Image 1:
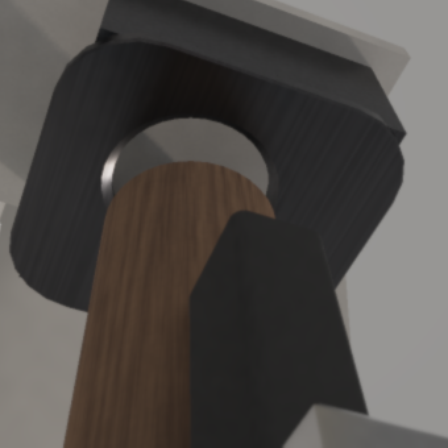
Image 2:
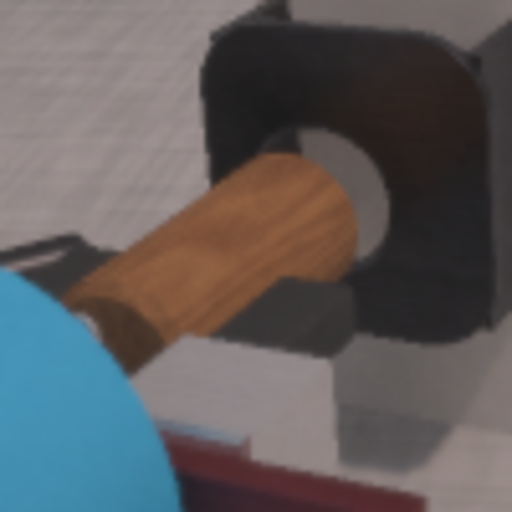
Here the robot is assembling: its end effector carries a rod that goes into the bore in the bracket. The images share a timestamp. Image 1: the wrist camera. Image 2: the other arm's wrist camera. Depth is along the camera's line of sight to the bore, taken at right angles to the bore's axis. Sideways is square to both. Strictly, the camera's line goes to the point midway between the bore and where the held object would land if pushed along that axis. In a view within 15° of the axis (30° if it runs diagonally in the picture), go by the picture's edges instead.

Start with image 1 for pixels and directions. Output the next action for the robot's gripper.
It's lined up and straight, so guide it straight in.

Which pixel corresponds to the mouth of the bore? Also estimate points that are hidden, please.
x=190, y=190

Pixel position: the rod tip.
x=190, y=224

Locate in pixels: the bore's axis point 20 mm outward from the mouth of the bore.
x=189, y=279

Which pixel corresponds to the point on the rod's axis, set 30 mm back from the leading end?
x=189, y=397

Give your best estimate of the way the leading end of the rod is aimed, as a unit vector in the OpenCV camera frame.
[0.01, -0.51, 0.86]

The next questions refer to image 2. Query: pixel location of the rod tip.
x=297, y=218

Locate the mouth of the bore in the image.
x=319, y=200

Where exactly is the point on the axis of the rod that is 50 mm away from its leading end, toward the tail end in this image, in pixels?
x=139, y=342

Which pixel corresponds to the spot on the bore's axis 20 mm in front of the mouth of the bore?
x=264, y=244

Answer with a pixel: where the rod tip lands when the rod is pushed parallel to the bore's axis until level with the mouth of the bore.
x=319, y=200

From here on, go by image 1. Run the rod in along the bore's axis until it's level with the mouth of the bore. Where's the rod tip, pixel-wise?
x=190, y=191
